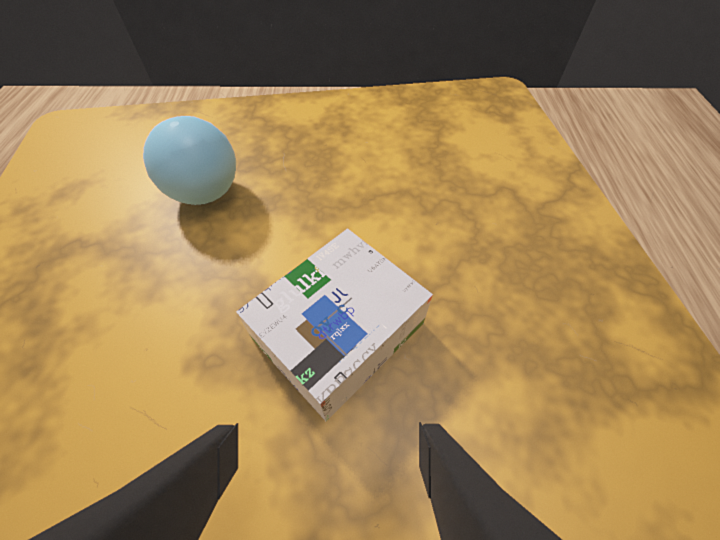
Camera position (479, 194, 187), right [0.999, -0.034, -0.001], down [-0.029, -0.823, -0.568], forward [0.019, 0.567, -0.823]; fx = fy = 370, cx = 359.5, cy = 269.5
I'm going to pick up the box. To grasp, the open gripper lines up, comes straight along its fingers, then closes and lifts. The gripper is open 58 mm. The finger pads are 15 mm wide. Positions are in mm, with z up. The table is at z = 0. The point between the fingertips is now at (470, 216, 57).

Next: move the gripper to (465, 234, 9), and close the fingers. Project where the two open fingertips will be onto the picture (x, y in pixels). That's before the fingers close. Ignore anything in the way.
(262, 420) and (389, 419)

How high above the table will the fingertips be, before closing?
9 mm

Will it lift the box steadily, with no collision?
No

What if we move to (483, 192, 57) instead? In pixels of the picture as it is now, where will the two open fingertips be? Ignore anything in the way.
(271, 534) and (474, 533)

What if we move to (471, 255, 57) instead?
(256, 331) and (408, 331)
